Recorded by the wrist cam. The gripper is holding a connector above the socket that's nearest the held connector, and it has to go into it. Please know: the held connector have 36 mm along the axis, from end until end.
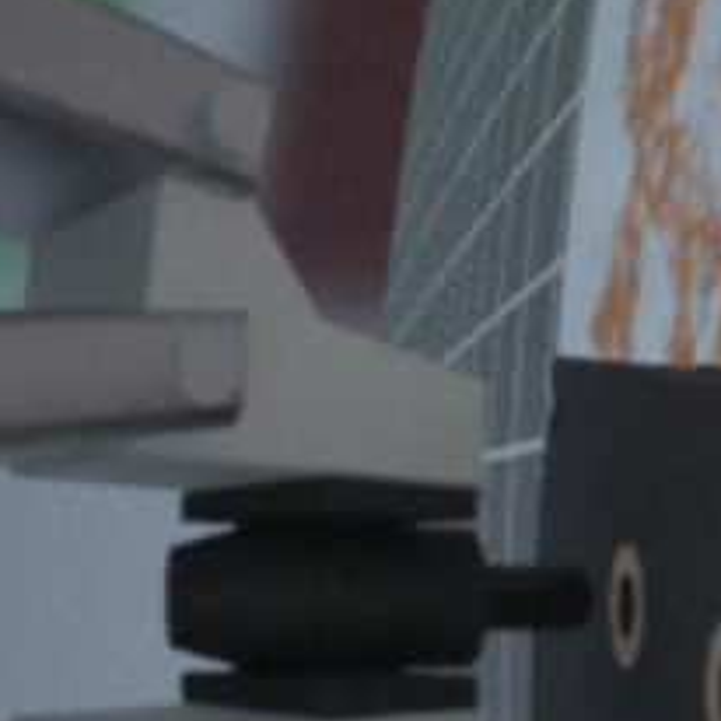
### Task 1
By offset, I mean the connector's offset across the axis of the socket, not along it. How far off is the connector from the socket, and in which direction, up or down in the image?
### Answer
0.6 mm up

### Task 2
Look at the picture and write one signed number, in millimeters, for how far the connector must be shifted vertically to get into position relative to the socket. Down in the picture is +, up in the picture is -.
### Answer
+0.6 mm

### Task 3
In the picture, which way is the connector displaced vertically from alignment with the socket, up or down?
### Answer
Up

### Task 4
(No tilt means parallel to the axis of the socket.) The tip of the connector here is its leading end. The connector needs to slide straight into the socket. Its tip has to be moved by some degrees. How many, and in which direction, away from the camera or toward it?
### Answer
11 degrees, toward the camera.

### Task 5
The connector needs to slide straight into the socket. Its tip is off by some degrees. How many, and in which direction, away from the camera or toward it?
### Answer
11 degrees, away from the camera.

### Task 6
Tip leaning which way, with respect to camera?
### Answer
Away from the camera.
